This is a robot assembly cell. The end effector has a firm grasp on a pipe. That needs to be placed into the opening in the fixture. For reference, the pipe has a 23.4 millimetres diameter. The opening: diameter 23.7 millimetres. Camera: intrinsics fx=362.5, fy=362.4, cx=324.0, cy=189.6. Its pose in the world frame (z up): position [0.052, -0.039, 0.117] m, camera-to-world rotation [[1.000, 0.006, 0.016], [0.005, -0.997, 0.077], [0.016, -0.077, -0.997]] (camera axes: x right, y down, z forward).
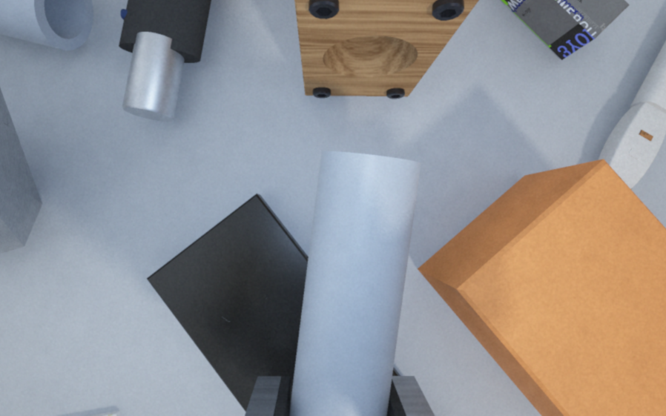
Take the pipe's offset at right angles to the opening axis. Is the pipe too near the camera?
Yes

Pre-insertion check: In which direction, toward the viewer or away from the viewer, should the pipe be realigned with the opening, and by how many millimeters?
Away from the viewer, 3.9 mm

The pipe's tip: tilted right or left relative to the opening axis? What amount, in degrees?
right, 8°

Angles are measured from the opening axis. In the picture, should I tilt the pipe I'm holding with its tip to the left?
Yes

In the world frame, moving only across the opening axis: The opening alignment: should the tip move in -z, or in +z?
-z

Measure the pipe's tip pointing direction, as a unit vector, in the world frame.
[0.12, 0.99, 0.13]

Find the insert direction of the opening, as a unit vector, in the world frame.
[0.00, 1.00, 0.00]

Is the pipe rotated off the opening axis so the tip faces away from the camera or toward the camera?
toward

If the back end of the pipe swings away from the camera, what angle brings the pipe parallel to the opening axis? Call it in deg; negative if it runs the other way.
-6

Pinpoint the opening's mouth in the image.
(369, 59)

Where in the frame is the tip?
(370, 157)

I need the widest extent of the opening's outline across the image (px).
95 px

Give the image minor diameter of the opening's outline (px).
41 px

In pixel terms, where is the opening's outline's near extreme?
(369, 35)

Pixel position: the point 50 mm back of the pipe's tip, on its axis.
(344, 362)

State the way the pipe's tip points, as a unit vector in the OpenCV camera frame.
[0.12, -0.99, -0.05]

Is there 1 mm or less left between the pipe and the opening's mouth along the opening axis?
no

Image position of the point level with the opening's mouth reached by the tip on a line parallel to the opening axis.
(369, 52)
